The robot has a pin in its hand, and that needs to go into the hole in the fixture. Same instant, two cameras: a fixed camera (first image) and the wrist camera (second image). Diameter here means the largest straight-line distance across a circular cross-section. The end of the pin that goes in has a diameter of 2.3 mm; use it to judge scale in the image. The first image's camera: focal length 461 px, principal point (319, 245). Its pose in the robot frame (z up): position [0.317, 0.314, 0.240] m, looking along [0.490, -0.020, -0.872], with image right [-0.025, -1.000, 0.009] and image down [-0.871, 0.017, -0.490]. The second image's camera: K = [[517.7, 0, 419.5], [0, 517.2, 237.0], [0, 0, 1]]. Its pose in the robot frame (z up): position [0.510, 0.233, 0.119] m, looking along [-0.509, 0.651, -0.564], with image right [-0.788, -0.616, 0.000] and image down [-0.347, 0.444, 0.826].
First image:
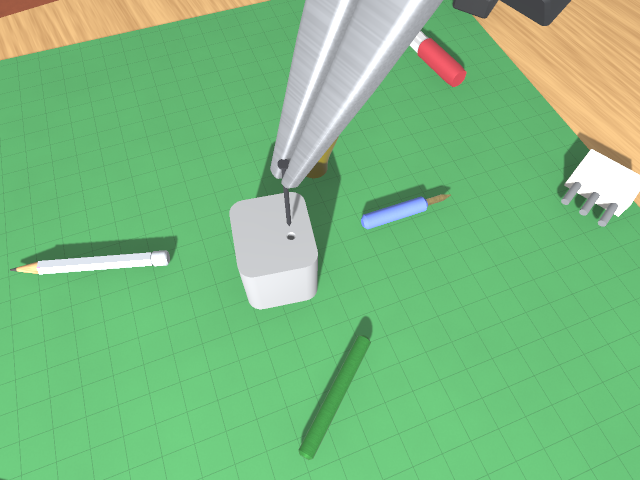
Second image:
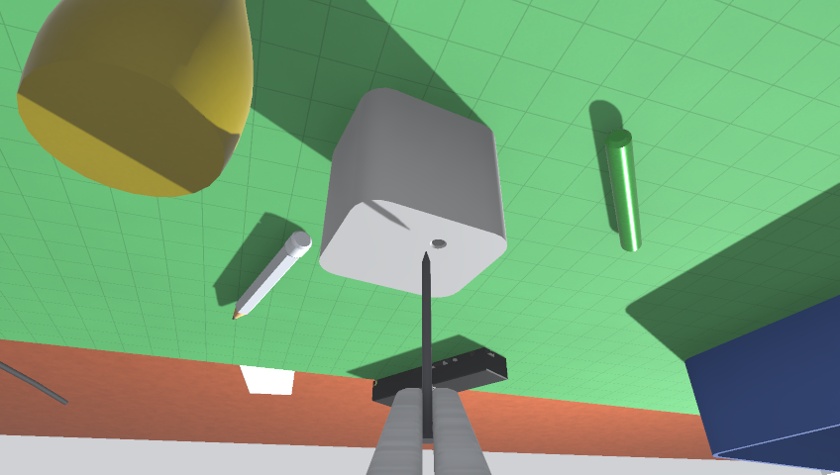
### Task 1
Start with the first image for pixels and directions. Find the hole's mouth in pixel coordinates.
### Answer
(291, 236)
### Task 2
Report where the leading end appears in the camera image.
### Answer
(289, 226)
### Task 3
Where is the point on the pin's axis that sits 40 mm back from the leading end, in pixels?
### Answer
(284, 176)
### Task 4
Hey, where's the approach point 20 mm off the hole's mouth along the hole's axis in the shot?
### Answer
(289, 214)
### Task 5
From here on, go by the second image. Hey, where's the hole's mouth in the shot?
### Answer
(438, 244)
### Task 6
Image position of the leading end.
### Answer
(426, 251)
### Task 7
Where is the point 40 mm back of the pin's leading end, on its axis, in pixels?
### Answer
(427, 402)
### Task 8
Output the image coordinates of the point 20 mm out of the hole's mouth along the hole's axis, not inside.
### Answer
(439, 310)
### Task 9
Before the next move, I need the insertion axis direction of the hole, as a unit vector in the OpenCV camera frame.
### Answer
[0.00, -0.83, 0.56]
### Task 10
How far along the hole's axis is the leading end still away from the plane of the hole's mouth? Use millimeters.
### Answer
3.5 mm
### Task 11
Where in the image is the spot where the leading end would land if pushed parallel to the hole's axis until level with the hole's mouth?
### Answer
(426, 240)
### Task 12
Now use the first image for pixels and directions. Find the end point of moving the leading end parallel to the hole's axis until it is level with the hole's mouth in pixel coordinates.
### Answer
(289, 229)
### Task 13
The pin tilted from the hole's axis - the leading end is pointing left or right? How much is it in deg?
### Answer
0 degrees
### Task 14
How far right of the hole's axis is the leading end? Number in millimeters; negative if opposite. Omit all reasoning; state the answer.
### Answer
-0.4
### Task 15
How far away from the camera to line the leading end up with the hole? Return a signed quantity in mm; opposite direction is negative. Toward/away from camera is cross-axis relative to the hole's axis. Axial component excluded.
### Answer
-3.7
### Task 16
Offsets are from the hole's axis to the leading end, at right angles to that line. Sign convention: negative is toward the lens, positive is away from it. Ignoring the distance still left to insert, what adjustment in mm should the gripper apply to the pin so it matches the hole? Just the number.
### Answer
-3.7
